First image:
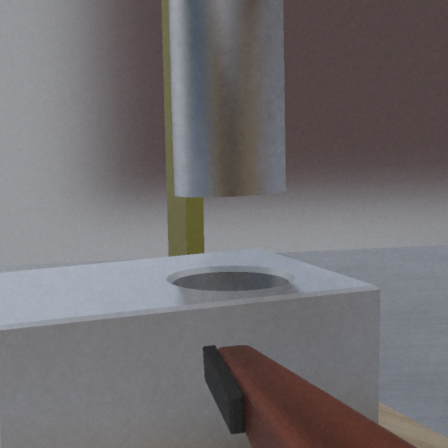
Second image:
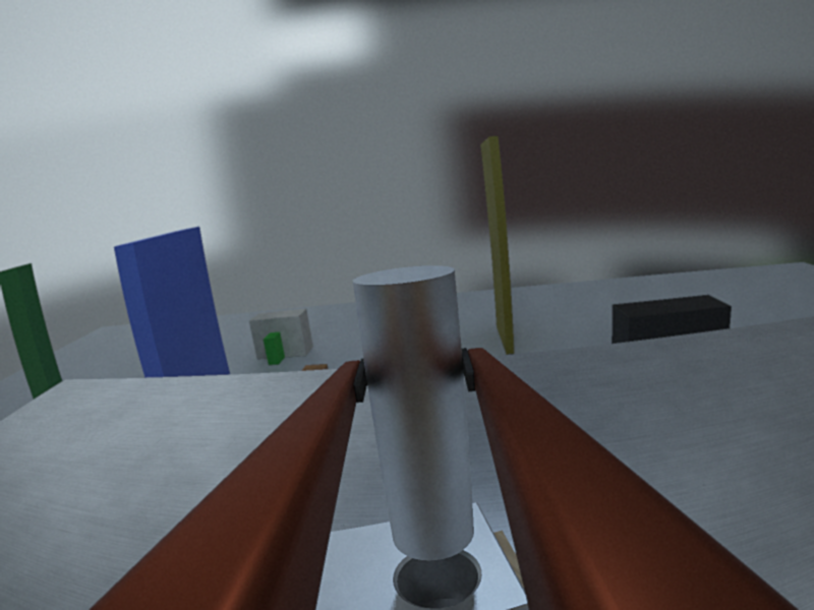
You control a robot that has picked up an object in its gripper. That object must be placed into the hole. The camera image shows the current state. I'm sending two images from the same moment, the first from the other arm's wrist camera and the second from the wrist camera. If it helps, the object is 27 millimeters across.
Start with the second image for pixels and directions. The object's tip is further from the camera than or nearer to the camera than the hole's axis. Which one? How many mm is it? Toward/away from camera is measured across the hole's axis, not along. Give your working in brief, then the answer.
The second image: tip at (433, 533), hole at (437, 575)
The first image: tip at (229, 192), hole at (229, 277)
Let g be the gap along the axis, d the offset away from the second image's camera, and s the offset to the right in the second image
s ≈ 0.4 mm
In the second image it looks 14.6 mm out along the axis: 0.67 g + 0.75 d = 14.6
In the first image it looks 21.1 mm out along the axis: 0.98 g + 0.19 d + 0.05 s = 21.1
Solving: g = 21.5 mm, d = 0.3 mm
Answer: 0.3 mm further

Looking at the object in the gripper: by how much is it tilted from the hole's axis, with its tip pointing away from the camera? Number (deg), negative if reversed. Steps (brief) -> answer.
If it were straight, the object would be seen about 47° from end-on
It's seen about 49° from end-on
Its tail end leans 49 - 47 = 2° further from the camera, so its tip points nearer to the camera
Answer: -2
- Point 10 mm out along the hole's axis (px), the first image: (229, 238)
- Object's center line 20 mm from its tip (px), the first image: (227, 111)
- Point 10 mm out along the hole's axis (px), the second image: (434, 557)
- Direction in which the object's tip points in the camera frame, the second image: [0.11, 0.97, 0.21]
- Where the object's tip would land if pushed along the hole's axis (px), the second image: (438, 574)
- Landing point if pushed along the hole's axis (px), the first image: (230, 277)
